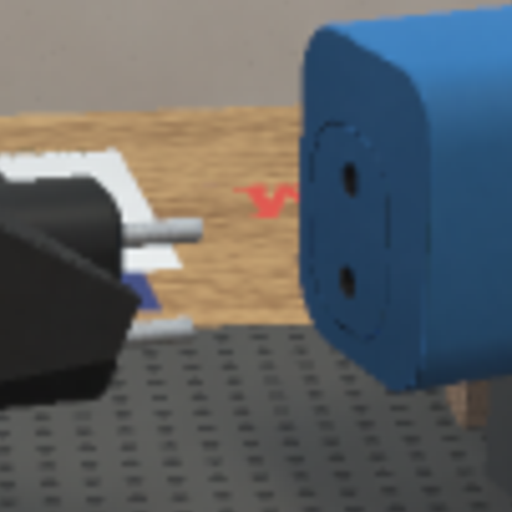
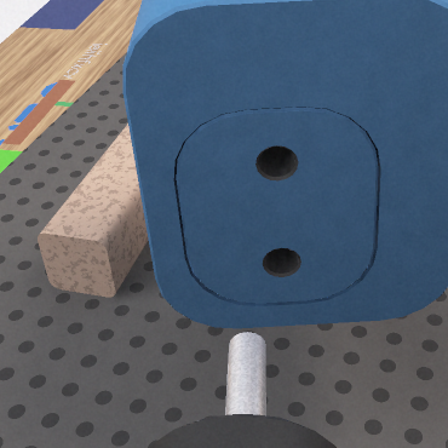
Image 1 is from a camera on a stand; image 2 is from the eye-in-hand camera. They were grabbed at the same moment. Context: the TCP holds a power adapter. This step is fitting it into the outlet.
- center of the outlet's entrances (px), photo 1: (348, 231)
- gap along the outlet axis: 27.2 mm
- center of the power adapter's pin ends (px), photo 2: (246, 397)
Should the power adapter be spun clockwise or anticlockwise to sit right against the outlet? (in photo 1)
anticlockwise
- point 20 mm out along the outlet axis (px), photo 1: (246, 245)
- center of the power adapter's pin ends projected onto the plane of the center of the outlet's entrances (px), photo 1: (333, 260)
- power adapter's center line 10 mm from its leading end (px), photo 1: (142, 284)
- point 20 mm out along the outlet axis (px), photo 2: (285, 312)
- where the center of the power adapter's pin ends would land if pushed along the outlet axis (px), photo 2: (245, 253)
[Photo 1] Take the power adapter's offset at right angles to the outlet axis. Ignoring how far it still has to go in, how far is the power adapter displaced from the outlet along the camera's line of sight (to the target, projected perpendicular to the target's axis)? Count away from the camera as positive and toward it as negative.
+7.9 mm
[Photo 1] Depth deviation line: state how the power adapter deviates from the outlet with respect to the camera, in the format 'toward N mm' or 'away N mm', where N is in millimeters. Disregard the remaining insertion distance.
away 7.9 mm
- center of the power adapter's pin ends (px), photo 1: (195, 280)
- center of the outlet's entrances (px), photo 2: (279, 215)
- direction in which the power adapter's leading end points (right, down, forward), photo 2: [-0.02, -0.51, 0.86]
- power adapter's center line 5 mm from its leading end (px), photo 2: (245, 430)
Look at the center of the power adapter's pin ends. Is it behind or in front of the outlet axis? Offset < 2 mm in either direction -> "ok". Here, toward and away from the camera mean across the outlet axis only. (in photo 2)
behind
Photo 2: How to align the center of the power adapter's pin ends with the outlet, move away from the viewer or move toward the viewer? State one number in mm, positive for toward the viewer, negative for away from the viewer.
7.4
